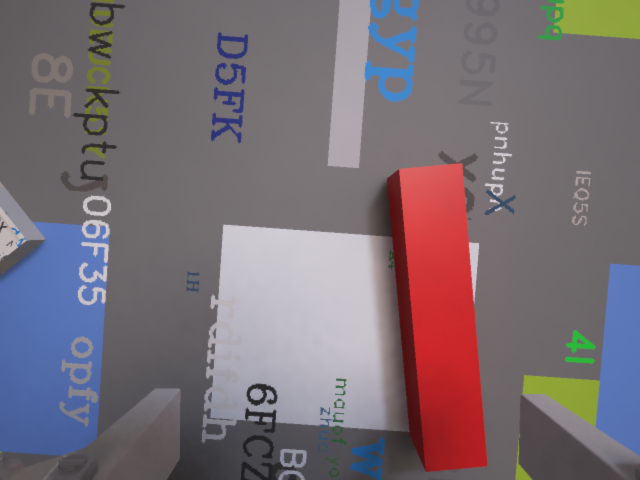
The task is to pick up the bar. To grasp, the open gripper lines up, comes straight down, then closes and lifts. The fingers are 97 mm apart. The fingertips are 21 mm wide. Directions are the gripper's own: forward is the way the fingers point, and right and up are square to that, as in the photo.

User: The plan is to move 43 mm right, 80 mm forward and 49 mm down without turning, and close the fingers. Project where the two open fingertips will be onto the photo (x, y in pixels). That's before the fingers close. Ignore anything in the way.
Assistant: (323, 446) and (522, 449)

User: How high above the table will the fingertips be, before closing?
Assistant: 12 mm

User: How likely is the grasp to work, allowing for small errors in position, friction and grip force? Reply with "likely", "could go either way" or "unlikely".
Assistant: likely

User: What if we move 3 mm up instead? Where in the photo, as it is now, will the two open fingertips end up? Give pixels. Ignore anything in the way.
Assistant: (180, 412) and (519, 417)

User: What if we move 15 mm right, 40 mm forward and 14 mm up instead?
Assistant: (253, 340) and (507, 344)

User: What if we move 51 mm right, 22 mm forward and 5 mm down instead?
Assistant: (353, 410) and (637, 415)

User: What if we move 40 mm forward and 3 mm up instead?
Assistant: (215, 366) and (468, 369)

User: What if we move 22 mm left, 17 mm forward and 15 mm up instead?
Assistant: (130, 352) and (429, 357)

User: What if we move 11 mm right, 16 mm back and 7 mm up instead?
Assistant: (201, 427) and (594, 433)
